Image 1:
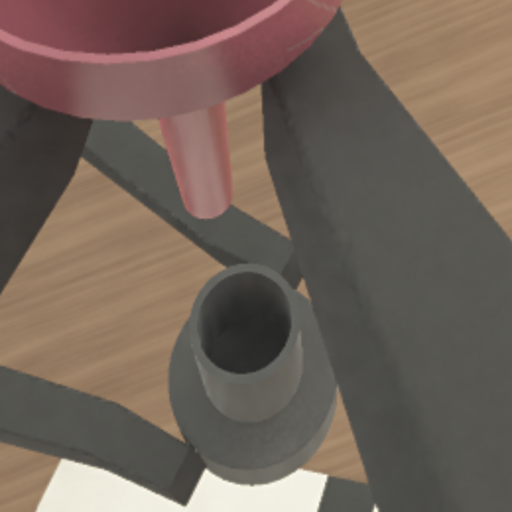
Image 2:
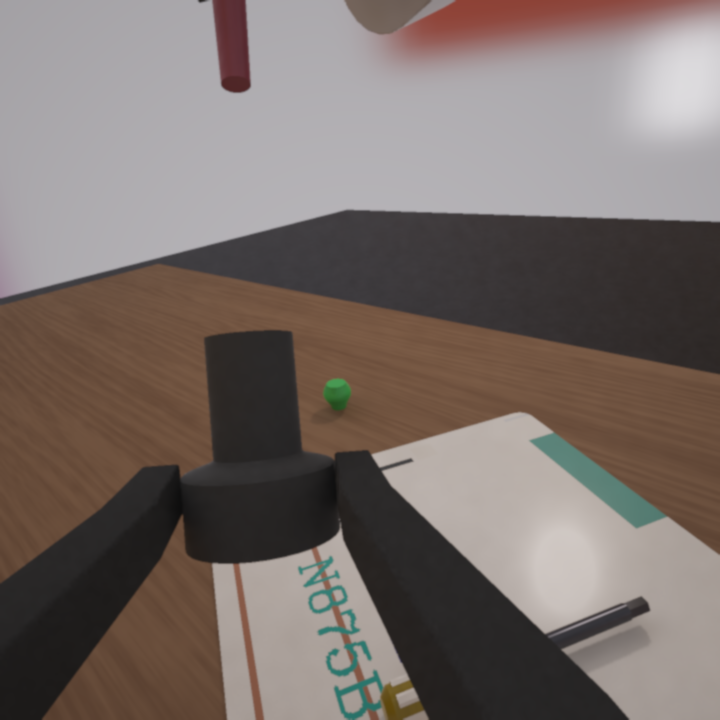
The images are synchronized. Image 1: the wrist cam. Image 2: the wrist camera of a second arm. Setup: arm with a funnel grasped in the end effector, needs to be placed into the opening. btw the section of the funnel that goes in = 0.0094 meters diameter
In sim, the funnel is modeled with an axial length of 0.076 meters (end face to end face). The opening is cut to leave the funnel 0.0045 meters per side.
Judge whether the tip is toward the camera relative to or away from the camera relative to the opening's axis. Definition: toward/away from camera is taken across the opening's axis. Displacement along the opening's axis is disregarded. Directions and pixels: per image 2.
toward
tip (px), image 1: (208, 193)
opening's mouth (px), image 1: (244, 321)
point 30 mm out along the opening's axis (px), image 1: (234, 266)
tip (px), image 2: (236, 84)
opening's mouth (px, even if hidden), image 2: (248, 335)
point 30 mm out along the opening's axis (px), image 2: (239, 217)
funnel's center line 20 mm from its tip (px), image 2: (229, 9)
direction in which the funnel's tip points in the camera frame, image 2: [0.09, 0.99, -0.05]
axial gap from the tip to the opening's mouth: 64.1 mm
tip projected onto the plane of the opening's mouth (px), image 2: (256, 334)
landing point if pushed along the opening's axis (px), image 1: (235, 328)
